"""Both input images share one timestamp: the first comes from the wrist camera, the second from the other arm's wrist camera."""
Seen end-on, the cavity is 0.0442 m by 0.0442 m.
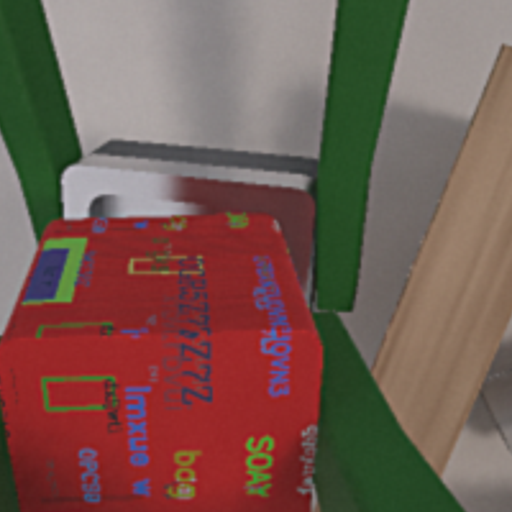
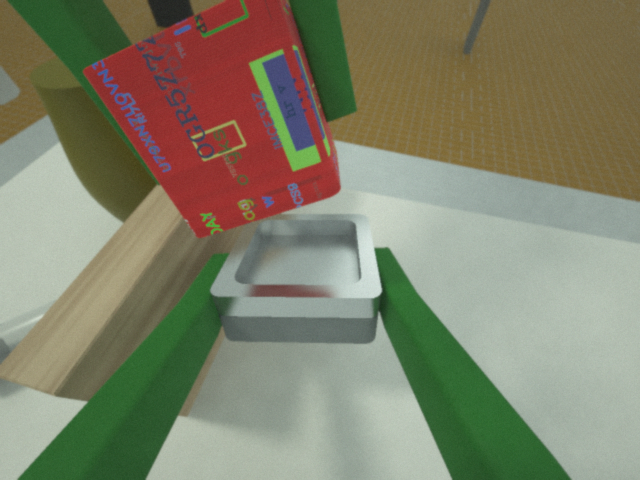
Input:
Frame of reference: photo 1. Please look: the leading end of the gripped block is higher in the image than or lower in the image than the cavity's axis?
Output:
higher

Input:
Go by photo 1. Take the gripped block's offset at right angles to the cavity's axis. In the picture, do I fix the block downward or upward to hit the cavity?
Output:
Fix it downward in the picture.

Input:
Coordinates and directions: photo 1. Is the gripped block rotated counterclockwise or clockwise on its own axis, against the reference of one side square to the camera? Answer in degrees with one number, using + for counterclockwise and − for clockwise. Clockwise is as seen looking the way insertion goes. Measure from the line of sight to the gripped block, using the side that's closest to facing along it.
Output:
2.7

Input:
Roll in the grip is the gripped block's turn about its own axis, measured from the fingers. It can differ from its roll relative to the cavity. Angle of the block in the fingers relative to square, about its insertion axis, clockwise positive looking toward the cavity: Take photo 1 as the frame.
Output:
+2.8°

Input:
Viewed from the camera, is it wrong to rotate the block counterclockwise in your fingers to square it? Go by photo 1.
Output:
No

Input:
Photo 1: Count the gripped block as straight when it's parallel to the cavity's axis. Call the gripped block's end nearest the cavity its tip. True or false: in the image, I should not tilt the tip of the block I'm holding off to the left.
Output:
True
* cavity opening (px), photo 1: [181, 294]
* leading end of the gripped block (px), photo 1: [165, 319]
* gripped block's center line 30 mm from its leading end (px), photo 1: [164, 420]
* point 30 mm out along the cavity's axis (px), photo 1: [136, 362]
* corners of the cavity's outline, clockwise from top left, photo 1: [86, 191], [285, 214], [271, 391], [96, 361]
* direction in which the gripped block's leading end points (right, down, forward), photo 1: [-0.03, -0.47, 0.88]
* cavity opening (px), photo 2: [302, 247]
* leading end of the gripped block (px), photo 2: [275, 188]
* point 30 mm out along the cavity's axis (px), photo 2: [296, 173]
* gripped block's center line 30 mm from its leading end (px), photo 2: [227, 82]
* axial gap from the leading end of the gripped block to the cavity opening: 28.9 mm
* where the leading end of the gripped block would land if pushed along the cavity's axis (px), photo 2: [285, 261]
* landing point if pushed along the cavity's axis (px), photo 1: [206, 258]

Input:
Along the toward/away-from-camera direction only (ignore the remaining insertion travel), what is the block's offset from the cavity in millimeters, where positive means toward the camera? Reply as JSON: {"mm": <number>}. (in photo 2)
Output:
{"mm": 8.6}

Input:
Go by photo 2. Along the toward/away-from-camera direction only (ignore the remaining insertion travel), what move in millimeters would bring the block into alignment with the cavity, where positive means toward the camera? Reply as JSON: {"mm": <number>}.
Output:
{"mm": -8.6}
